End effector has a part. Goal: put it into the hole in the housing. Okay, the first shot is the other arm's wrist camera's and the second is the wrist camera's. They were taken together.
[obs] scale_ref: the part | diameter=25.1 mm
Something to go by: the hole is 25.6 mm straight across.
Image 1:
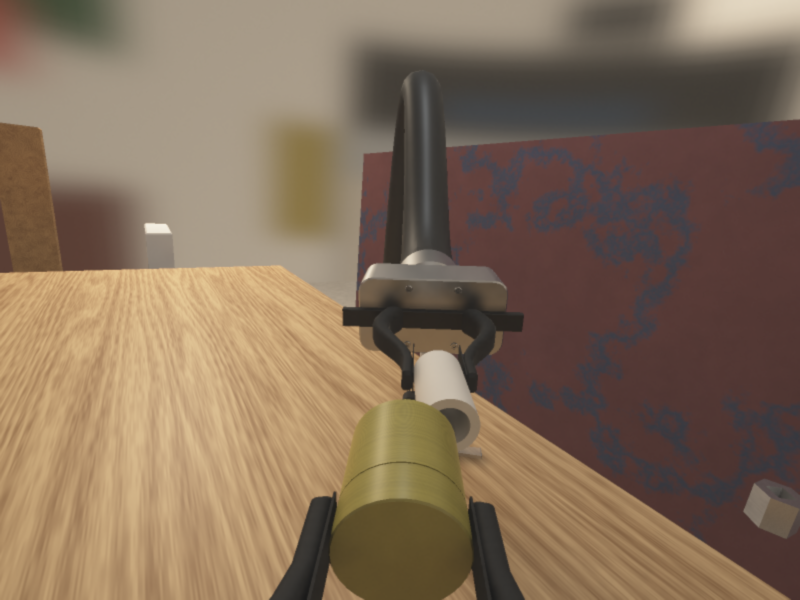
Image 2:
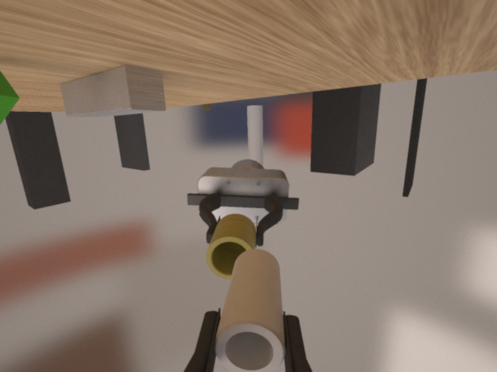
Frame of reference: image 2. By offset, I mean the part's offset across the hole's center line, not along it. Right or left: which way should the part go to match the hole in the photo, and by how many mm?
Left, 17 mm
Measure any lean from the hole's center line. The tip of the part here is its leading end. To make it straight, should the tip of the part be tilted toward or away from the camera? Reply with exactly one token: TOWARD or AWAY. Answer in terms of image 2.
TOWARD
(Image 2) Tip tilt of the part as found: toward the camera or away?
As found, the tip is tilted 2° away from the camera.
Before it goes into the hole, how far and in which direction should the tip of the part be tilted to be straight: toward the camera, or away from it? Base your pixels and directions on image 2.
2° toward the camera
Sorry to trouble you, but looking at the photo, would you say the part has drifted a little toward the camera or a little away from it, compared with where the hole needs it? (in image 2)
toward
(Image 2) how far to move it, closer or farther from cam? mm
farther, 15 mm
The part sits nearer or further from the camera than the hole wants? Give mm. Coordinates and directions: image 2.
Nearer, 15 mm.
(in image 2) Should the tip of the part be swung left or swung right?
It should be swung left.
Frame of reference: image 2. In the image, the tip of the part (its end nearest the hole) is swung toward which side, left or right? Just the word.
right
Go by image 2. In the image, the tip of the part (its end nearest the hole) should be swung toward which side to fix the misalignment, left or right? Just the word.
left
